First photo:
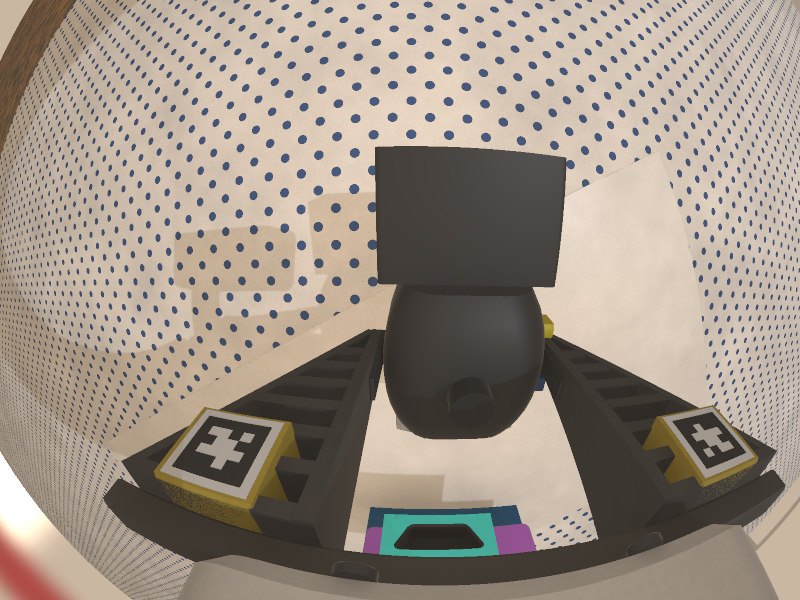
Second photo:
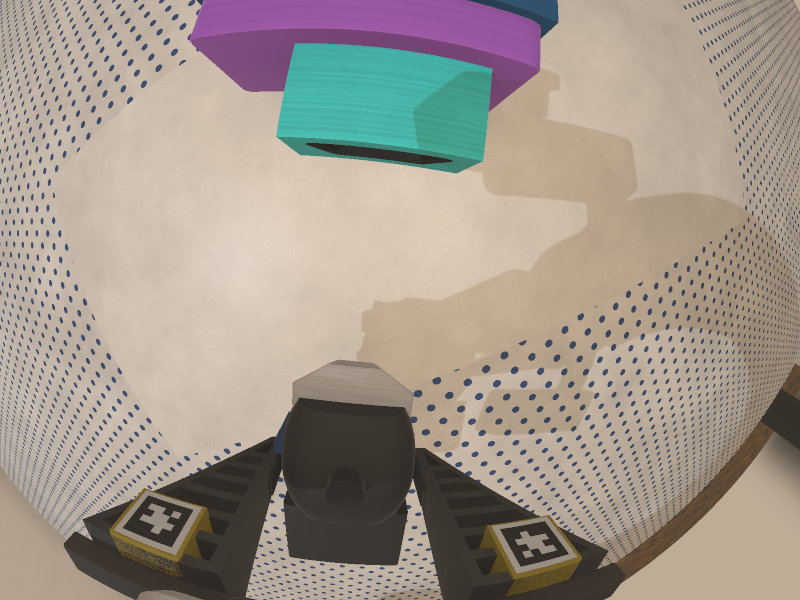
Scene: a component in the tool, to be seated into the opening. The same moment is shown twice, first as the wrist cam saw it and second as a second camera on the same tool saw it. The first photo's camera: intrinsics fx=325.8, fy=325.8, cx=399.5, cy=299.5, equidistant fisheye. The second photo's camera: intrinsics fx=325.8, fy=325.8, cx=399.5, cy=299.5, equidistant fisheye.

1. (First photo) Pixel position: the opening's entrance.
(438, 536)
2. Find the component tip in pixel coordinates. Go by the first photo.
(451, 429)
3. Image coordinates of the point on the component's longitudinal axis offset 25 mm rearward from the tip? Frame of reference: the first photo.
(458, 369)
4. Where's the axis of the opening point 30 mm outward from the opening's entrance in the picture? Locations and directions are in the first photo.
(444, 493)
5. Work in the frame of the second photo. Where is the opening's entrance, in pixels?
(379, 154)
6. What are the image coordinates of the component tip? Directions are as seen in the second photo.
(355, 363)
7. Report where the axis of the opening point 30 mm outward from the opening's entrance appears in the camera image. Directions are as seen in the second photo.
(365, 260)
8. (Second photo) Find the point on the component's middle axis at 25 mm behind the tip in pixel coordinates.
(350, 434)
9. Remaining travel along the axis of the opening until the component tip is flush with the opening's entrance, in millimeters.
62 mm
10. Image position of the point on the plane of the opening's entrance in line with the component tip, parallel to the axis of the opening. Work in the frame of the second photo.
(378, 154)
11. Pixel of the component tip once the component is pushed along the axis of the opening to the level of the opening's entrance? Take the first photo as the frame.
(439, 536)
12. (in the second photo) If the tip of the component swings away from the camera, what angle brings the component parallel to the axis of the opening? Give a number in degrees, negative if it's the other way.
-9
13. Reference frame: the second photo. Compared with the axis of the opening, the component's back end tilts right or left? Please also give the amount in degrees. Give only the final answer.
0°
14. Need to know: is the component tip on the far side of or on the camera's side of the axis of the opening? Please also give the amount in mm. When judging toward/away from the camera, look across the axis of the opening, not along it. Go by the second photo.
0 mm
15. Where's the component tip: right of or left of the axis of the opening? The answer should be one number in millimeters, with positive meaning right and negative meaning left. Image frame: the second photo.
0
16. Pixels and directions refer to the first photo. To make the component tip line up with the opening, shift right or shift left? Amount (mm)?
0 mm
